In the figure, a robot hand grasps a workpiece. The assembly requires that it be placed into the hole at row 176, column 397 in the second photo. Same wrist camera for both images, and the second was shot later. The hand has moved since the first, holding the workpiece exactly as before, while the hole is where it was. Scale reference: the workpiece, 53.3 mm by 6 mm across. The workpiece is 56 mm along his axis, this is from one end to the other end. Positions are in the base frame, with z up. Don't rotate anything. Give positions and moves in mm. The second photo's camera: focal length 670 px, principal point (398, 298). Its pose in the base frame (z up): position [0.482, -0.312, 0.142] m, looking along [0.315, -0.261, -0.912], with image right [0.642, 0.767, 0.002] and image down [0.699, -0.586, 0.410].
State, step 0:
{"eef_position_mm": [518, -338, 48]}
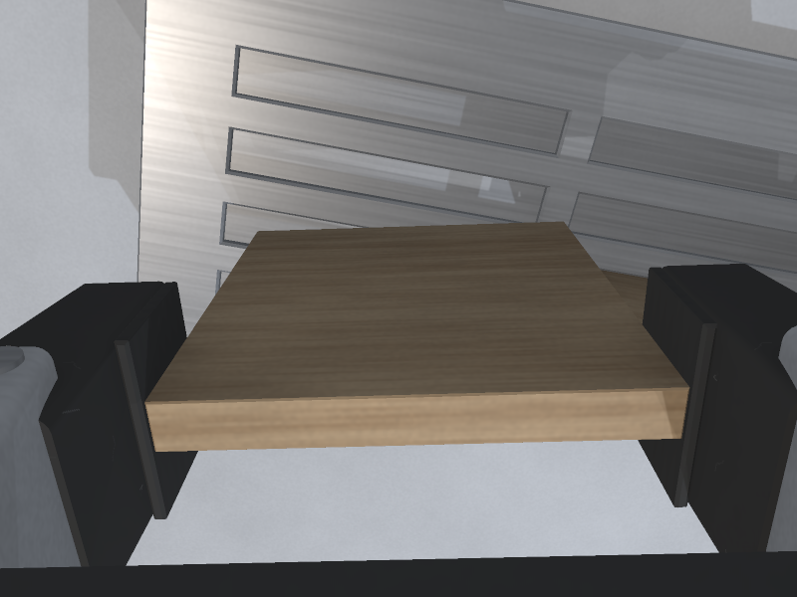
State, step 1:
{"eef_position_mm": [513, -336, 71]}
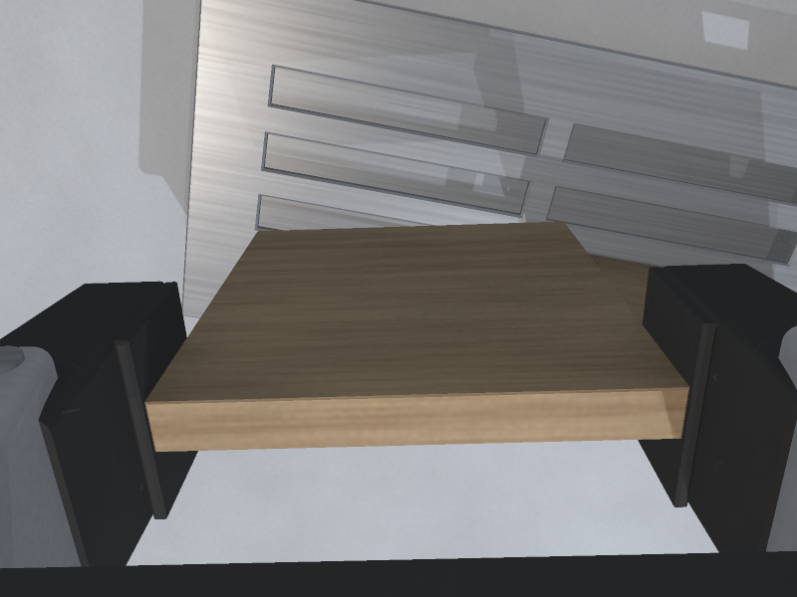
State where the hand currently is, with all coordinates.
[513, -336, 71]

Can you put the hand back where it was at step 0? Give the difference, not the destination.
[5, -2, -23]
